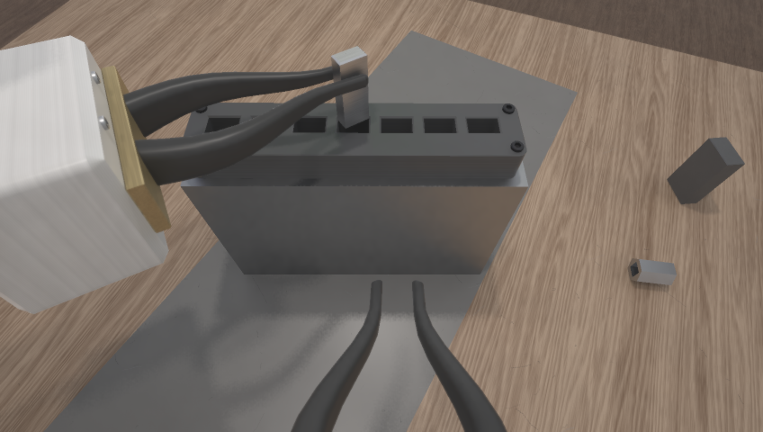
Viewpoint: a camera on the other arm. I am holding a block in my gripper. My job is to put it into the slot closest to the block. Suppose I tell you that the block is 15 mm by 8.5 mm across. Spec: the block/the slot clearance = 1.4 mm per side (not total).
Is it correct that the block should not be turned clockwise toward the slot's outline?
No
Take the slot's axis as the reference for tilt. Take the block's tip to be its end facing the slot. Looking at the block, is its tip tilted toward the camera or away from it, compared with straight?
toward
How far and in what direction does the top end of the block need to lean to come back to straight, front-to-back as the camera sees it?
3° toward the camera
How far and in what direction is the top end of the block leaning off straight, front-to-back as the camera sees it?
3° away from the camera
